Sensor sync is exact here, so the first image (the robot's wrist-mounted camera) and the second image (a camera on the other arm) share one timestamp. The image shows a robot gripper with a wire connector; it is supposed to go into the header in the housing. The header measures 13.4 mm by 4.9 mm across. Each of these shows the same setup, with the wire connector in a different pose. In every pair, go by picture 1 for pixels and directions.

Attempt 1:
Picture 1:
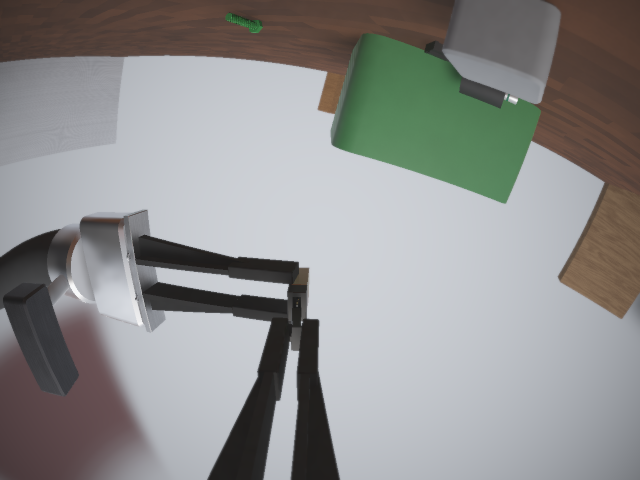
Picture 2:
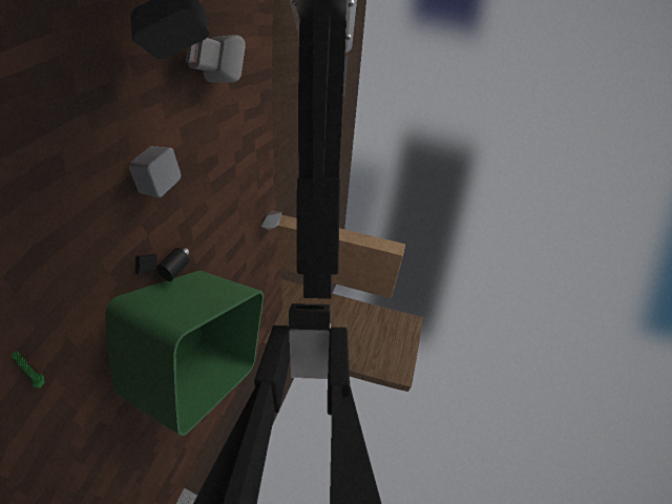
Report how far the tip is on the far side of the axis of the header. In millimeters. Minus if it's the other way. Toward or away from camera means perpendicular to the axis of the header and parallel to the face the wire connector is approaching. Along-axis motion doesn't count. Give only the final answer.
3.8
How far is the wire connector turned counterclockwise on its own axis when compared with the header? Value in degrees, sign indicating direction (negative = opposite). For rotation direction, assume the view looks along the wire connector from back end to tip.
-4
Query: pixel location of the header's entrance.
[296, 307]

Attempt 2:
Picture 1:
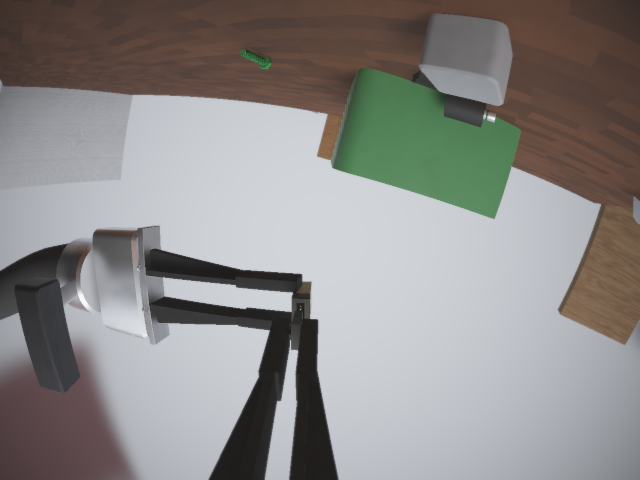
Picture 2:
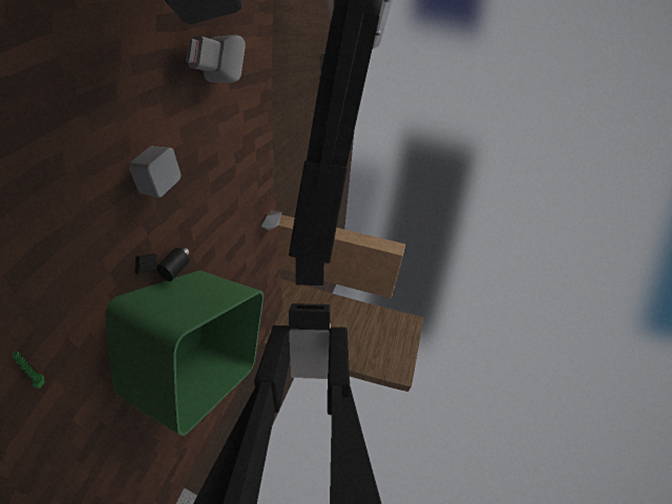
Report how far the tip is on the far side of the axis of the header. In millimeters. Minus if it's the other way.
0.0
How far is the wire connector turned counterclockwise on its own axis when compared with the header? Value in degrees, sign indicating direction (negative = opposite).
0
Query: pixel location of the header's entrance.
[300, 313]

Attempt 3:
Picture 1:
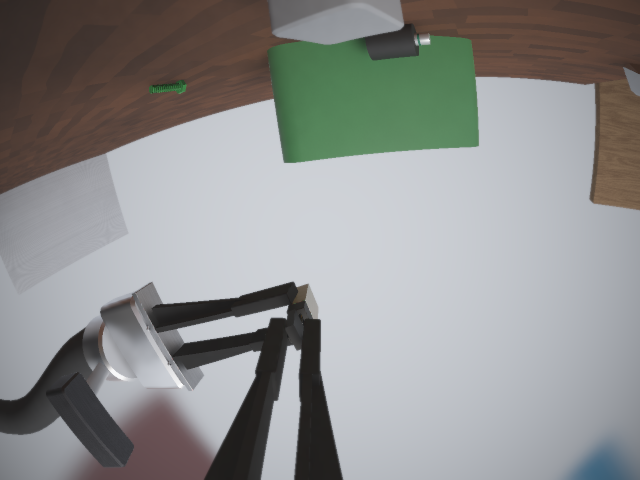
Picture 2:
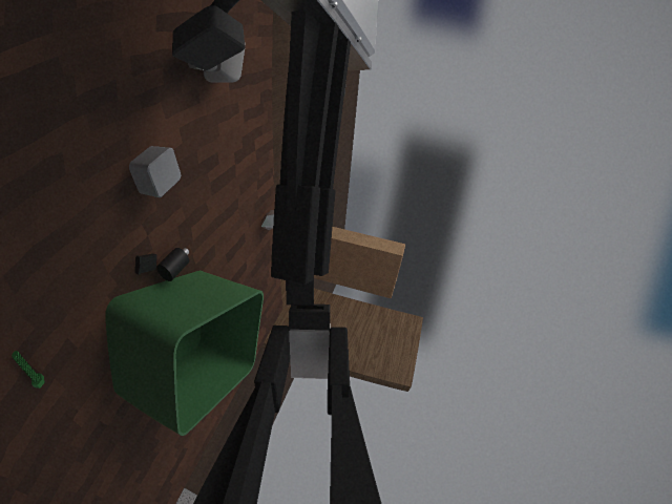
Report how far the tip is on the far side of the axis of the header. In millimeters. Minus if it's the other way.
-3.3
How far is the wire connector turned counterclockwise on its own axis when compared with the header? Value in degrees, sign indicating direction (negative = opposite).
3
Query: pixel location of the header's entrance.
[301, 324]
